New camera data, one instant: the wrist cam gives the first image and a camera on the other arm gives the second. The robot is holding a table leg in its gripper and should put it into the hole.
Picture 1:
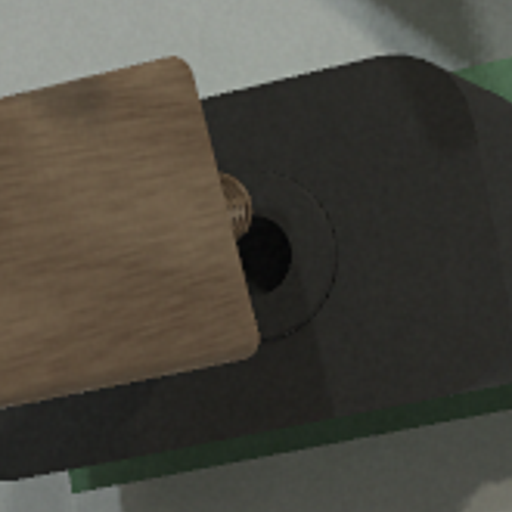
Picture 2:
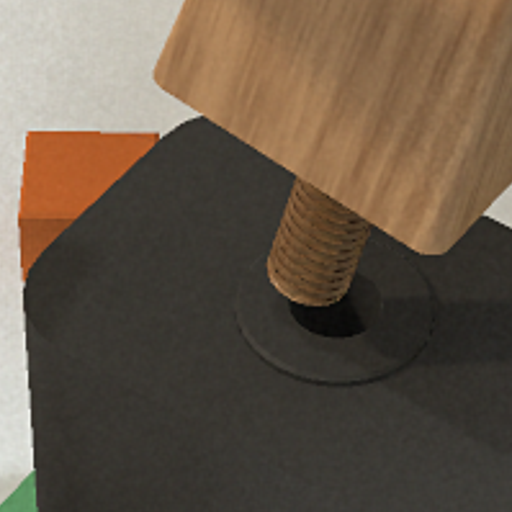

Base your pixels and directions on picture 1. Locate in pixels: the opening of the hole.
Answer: (253, 255)
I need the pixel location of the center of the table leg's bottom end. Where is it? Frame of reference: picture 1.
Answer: (221, 208)
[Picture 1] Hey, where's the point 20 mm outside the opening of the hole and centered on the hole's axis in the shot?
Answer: (179, 250)
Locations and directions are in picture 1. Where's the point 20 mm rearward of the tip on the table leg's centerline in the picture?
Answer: (118, 230)
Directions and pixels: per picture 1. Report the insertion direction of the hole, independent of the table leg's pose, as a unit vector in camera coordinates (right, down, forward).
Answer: [0.22, 0.00, 0.98]
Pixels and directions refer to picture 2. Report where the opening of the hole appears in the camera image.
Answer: (335, 302)
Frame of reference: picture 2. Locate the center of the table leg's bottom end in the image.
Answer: (307, 276)
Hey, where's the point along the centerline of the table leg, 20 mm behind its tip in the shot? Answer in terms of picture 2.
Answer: (365, 117)
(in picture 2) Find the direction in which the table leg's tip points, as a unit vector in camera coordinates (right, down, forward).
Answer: [-0.28, 0.73, 0.62]
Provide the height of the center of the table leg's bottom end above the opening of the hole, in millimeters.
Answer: 7.8 mm
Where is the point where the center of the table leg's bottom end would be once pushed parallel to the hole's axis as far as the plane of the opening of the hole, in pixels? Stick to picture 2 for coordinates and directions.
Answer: (303, 332)
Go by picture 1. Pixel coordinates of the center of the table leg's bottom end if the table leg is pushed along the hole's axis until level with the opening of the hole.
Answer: (248, 211)
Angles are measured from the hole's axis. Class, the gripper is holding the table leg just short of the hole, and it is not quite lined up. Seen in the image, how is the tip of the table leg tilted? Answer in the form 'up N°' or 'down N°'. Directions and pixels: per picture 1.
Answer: up 10.0°
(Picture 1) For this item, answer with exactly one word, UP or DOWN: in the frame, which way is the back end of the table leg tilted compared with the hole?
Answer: DOWN
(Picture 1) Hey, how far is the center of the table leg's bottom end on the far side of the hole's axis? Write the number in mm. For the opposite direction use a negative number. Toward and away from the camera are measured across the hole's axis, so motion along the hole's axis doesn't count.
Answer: +1.1
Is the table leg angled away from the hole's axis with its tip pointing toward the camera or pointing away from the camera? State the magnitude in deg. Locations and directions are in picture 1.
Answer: Toward, 6.5 degrees
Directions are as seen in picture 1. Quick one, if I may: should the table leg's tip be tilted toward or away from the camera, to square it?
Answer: Away
